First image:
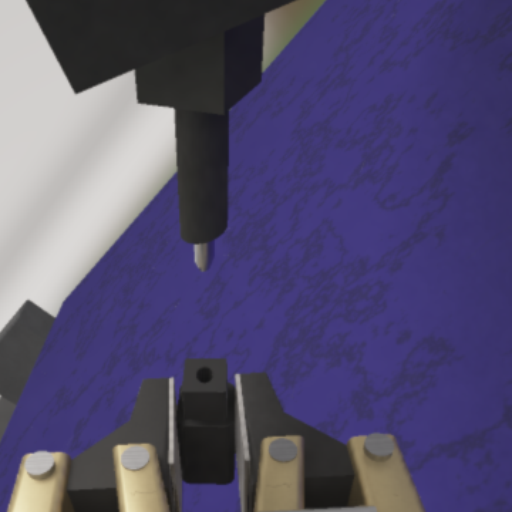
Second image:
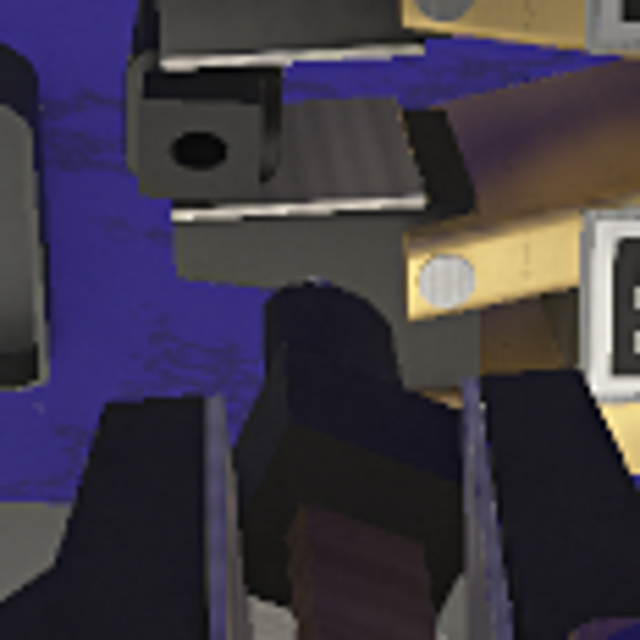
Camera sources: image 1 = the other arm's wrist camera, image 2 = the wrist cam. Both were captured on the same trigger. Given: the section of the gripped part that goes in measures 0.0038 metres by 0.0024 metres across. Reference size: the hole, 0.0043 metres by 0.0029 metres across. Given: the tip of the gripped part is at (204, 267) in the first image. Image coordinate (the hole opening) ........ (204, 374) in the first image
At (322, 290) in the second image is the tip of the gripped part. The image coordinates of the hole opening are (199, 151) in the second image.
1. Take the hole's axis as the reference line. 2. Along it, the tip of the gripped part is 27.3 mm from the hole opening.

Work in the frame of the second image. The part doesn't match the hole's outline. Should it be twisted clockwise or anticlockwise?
anticlockwise
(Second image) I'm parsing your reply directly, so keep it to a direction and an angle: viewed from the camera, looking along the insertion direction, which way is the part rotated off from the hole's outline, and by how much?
clockwise 21°
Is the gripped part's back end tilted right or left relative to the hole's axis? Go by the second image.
right
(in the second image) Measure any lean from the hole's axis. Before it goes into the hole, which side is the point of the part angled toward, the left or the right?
It's angled toward the left.
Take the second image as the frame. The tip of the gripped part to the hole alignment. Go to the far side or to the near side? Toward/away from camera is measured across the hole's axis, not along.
far side
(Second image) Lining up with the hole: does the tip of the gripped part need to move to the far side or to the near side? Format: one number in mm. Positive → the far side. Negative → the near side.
1
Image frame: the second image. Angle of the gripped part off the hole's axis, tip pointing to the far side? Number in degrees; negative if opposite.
1
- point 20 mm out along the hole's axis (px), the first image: (200, 279)
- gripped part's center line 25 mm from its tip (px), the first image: (201, 68)
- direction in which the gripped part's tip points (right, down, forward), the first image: [0.02, 0.74, 0.68]
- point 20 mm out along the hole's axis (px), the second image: (189, 258)
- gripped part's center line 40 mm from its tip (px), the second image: (366, 626)
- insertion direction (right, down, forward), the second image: [0.00, -0.42, 0.91]
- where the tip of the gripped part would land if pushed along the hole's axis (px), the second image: (316, 138)
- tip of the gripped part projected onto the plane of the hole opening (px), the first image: (210, 408)
